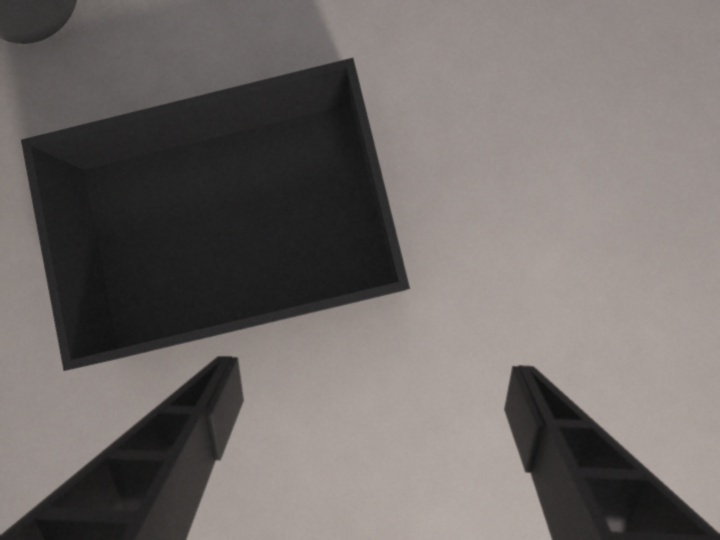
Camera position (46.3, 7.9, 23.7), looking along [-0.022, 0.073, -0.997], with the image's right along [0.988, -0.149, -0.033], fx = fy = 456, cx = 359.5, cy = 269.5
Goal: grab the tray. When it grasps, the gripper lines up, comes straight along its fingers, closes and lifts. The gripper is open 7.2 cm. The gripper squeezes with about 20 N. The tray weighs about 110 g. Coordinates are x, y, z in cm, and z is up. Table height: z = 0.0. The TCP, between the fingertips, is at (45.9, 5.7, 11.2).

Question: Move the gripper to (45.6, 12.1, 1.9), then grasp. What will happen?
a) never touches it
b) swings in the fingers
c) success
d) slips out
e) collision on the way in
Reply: c

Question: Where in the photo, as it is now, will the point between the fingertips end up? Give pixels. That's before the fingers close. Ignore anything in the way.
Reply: (347, 217)

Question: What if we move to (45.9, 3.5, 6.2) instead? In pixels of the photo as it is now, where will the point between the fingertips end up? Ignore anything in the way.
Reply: (382, 420)

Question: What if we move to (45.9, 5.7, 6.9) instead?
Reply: (372, 362)
